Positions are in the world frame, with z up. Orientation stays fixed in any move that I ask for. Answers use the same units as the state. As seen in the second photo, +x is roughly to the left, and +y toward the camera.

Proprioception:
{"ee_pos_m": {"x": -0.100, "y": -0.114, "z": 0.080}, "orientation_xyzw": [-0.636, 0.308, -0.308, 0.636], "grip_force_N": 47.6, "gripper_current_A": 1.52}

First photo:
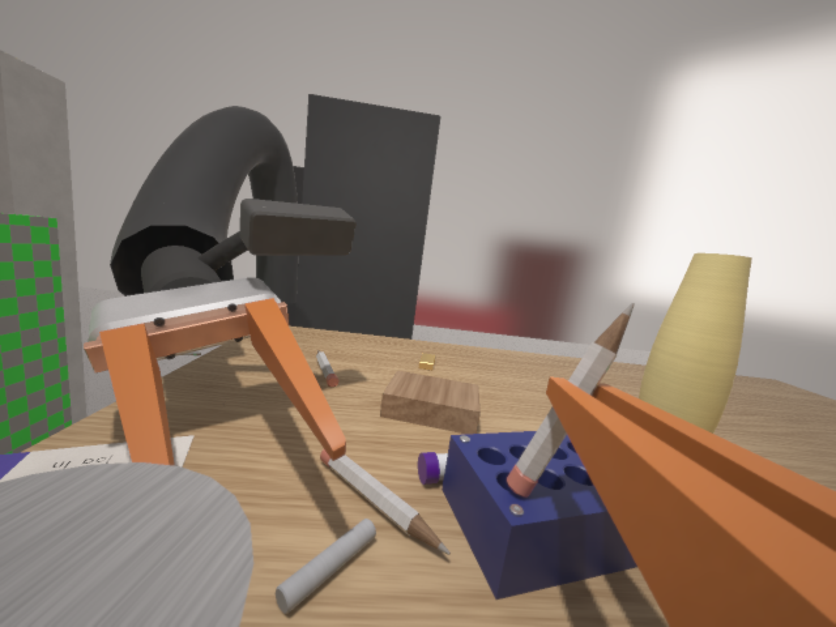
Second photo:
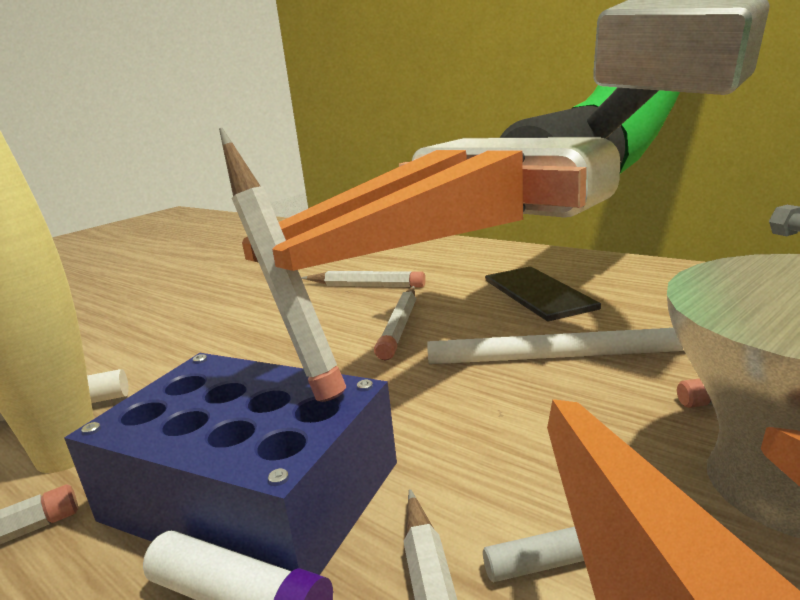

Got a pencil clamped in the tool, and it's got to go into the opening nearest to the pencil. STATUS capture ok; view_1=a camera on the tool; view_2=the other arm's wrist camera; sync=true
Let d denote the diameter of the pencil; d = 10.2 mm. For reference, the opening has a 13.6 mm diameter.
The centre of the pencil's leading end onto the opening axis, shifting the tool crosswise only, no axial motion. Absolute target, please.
{"x": -0.095, "y": -0.110, "z": 0.080}
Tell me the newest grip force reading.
47.6 N
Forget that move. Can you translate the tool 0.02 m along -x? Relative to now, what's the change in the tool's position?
{"x": -0.020, "y": 0.000, "z": 0.000}
